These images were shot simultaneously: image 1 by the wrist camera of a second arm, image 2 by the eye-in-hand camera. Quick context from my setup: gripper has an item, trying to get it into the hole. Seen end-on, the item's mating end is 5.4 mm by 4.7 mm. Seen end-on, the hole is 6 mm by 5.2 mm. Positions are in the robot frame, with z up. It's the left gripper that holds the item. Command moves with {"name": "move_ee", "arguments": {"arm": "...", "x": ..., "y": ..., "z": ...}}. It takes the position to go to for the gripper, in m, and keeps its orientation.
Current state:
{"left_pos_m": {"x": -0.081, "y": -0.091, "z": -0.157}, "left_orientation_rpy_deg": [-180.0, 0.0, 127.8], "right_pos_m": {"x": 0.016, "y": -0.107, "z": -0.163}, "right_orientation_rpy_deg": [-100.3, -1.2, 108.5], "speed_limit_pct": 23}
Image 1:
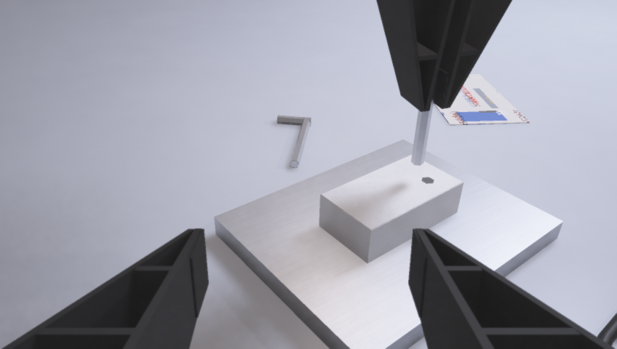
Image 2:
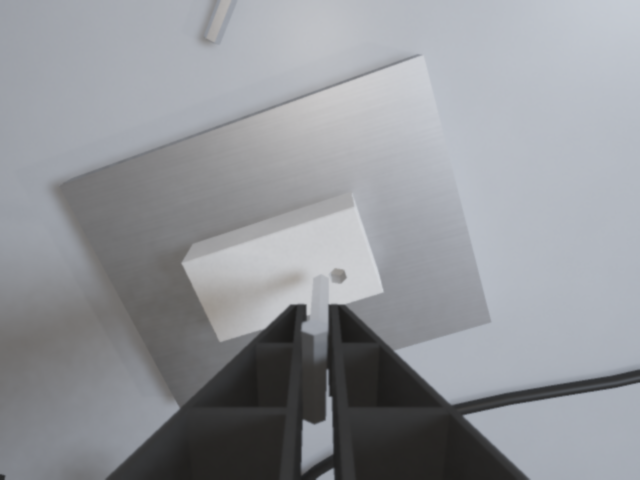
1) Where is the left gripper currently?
{"x": -0.081, "y": -0.091, "z": -0.157}
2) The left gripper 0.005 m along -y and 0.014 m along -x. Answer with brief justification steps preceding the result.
Now at {"x": -0.081, "y": -0.091, "z": -0.157}
Move by {"x": -0.014, "y": -0.005, "z": 0.000}
x: -0.081 - 0.014 = -0.095
y: -0.091 - 0.005 = -0.096
z: -0.157 + 0.000 = -0.157
So: {"name": "move_ee", "arguments": {"arm": "left", "x": -0.095, "y": -0.096, "z": -0.157}}
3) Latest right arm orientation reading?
[-100.3, -1.2, 108.5]
